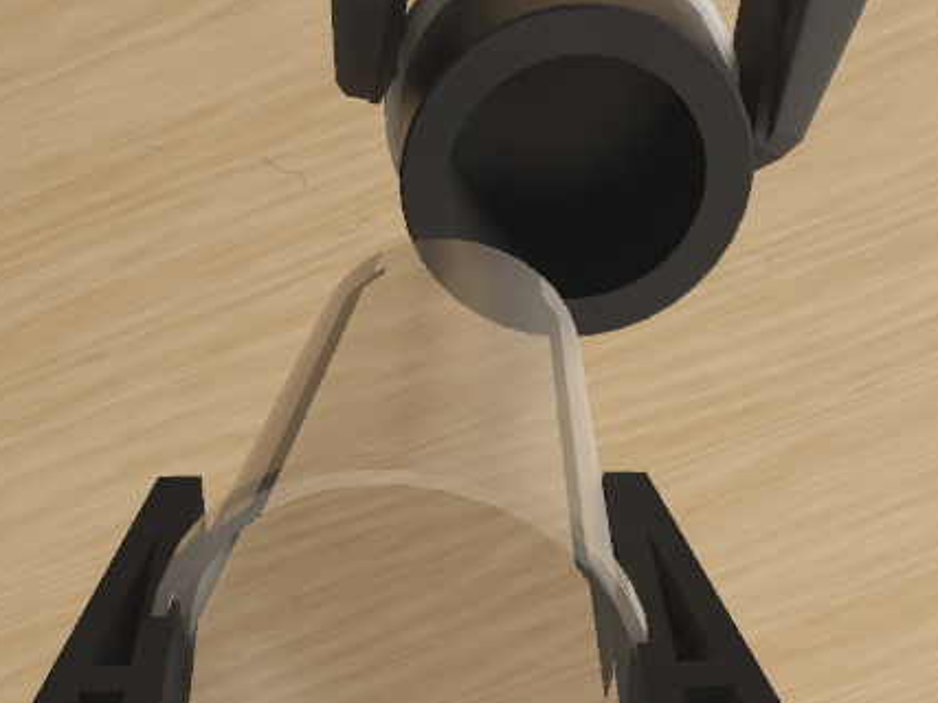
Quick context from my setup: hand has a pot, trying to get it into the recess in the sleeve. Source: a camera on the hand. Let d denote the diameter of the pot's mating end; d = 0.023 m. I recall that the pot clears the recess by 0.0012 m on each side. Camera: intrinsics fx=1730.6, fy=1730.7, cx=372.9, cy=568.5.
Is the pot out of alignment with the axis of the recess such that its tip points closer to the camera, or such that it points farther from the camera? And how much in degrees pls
2 degrees closer
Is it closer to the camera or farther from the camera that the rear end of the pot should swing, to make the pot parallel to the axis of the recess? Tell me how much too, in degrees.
2 degrees closer
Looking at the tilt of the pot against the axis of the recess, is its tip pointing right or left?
right
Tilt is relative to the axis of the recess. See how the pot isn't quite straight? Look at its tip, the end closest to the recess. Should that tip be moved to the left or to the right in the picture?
Left
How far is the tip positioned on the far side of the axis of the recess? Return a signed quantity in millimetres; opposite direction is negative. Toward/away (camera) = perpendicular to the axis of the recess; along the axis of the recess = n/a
2
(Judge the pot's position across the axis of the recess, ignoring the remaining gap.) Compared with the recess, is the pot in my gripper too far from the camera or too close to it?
It's too far from the camera.
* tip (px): (446, 358)
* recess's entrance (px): (576, 181)
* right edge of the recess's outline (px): (706, 161)
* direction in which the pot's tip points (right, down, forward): [0.12, -0.62, 0.78]
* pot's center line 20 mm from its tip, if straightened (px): (453, 484)
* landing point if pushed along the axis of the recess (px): (439, 223)
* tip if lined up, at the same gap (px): (604, 313)
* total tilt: 7 degrees
